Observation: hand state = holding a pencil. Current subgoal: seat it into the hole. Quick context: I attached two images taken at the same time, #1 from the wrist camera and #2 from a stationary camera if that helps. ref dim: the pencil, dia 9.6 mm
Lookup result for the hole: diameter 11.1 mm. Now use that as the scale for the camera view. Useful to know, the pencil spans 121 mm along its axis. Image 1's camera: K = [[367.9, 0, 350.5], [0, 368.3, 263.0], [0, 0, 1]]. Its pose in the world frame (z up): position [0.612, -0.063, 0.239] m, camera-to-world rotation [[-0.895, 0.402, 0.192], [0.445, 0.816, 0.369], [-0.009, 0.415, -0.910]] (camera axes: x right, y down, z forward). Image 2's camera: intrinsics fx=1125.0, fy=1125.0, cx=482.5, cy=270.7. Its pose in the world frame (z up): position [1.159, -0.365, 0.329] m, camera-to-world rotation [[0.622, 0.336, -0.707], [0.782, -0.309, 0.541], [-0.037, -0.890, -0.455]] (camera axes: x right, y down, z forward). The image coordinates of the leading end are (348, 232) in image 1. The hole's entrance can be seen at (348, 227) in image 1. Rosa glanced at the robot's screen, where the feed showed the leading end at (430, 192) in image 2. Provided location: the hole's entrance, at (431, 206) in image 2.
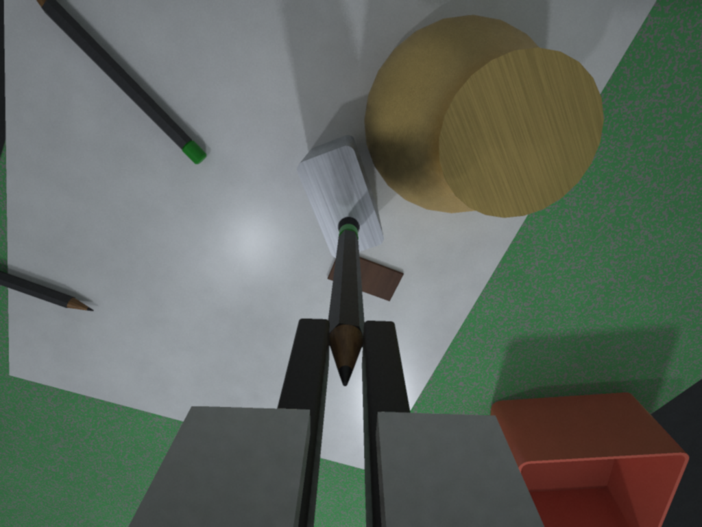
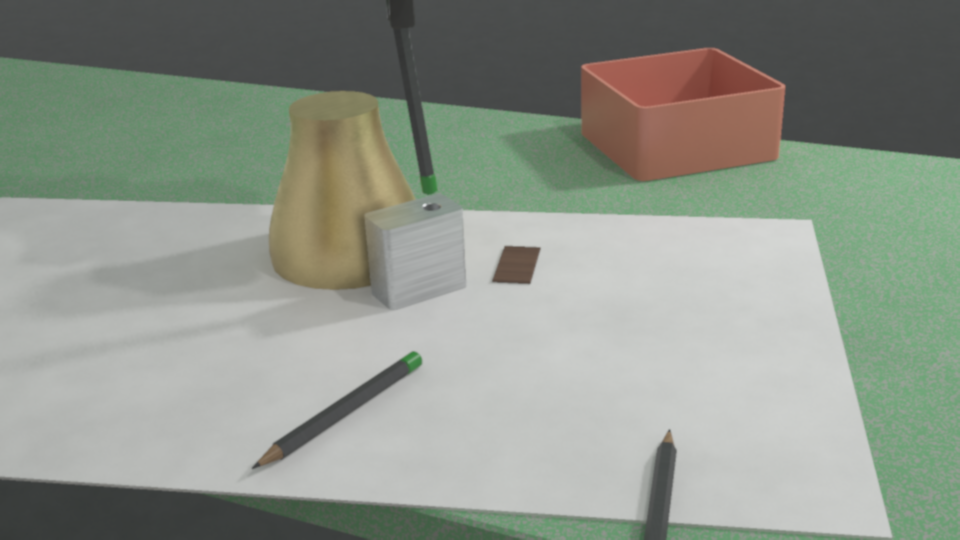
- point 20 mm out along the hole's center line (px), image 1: (348, 240)
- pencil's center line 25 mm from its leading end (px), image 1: (348, 246)
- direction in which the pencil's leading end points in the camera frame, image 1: [0.00, -0.32, 0.95]
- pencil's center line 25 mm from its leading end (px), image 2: (423, 153)
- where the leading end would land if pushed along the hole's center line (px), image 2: (431, 207)
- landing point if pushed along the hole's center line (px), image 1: (348, 226)

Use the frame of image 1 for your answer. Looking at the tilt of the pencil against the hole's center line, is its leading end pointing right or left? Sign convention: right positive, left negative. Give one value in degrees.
0

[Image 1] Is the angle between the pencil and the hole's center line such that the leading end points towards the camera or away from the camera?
away

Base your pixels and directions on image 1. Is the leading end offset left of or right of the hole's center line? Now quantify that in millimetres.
0.0 mm

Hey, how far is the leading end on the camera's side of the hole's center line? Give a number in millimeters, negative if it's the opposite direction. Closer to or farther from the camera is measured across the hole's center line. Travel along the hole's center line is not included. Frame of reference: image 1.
+0.3

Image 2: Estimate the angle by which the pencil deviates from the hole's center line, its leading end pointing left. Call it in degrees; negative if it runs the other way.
-6

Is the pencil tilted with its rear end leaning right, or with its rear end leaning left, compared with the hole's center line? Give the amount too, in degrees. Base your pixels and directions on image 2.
6° left

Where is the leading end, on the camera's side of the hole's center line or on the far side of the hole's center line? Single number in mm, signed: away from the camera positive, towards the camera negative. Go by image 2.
0.0
